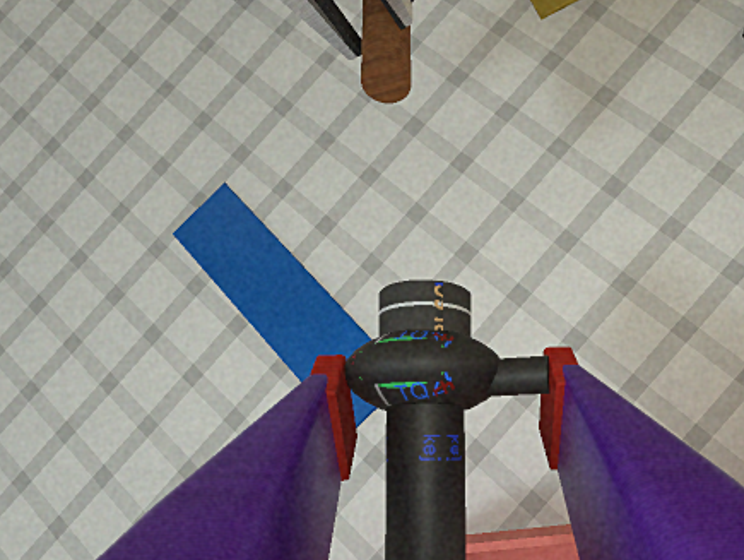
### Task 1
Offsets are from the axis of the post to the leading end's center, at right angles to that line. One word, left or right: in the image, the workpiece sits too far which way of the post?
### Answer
right

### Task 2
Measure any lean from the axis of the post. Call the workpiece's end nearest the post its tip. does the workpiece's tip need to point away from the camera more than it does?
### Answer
yes

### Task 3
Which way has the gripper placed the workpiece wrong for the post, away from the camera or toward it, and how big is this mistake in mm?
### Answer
Toward the camera, 3.8 mm.

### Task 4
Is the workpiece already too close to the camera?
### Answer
Yes

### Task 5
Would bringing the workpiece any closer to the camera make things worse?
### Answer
Yes
